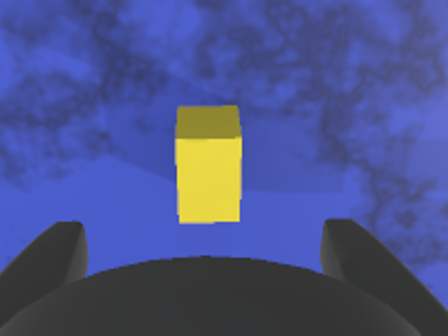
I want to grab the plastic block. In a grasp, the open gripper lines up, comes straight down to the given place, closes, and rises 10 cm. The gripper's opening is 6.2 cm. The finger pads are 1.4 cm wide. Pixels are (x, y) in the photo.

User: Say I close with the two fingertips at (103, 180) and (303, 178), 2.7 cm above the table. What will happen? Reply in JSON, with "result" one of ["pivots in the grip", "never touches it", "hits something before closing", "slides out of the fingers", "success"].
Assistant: {"result": "never touches it"}
